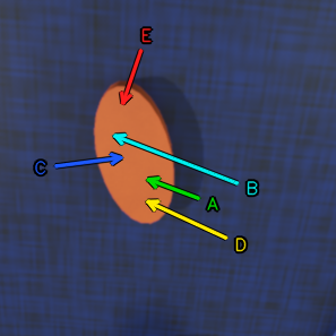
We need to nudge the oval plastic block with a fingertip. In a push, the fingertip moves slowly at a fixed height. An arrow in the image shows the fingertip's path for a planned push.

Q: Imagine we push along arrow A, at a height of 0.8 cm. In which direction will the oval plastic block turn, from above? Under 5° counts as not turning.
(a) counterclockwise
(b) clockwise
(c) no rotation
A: b
